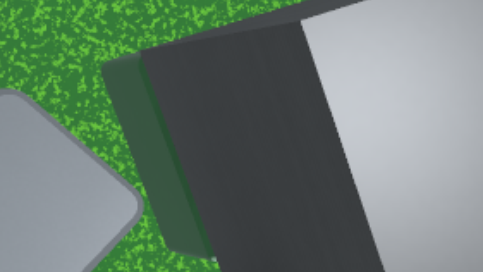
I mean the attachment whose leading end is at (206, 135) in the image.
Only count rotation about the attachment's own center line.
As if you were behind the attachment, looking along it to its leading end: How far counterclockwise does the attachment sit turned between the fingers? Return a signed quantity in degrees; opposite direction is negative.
18.9
